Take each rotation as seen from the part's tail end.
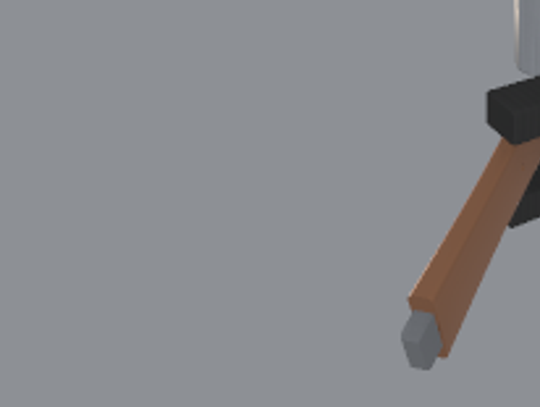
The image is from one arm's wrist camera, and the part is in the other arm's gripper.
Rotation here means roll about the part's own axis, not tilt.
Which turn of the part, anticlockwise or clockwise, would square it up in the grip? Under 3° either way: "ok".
Anticlockwise
